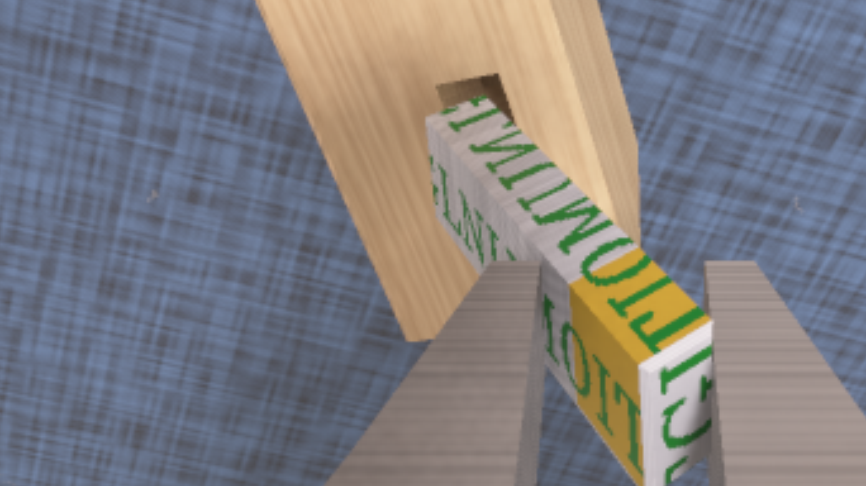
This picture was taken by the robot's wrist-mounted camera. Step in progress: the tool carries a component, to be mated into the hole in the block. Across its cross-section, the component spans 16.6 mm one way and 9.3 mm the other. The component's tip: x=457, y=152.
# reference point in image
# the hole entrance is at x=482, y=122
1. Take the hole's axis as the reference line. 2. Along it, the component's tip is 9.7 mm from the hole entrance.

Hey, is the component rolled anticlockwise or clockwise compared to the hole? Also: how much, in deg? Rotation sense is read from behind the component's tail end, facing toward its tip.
Clockwise, 13 degrees
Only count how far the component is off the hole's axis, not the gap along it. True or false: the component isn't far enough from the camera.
True
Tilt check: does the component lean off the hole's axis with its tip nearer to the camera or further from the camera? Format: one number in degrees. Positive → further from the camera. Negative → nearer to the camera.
17
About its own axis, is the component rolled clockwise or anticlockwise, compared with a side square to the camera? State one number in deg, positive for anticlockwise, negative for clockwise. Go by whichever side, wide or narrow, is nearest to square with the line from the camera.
-28
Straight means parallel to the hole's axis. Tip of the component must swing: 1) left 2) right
2
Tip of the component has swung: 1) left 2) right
1
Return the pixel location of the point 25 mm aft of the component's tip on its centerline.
x=540, y=248
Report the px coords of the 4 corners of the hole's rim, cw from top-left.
x=435, y=85, x=498, y=73, x=527, y=158, x=466, y=170
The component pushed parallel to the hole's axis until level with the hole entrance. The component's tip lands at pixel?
x=467, y=108
